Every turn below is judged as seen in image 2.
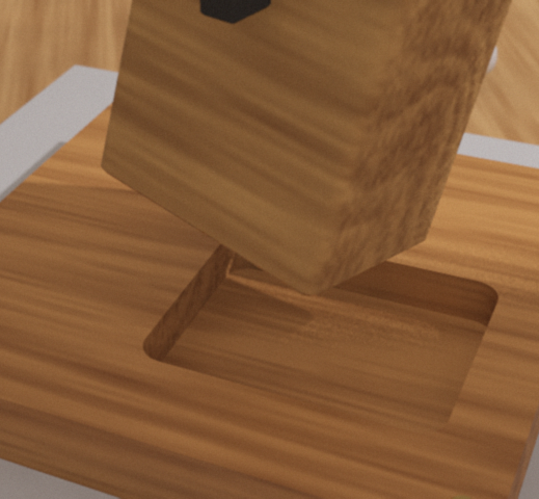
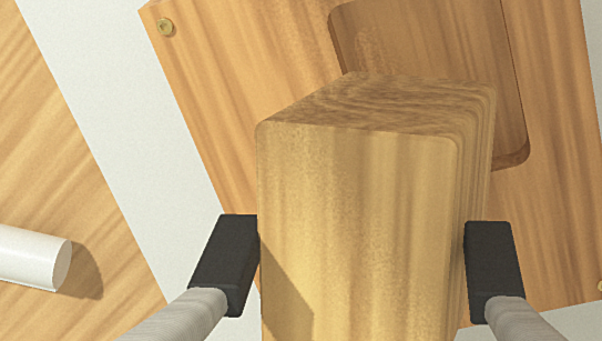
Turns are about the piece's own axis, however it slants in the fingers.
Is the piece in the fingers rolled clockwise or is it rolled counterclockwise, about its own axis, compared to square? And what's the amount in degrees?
clockwise, 1 deg
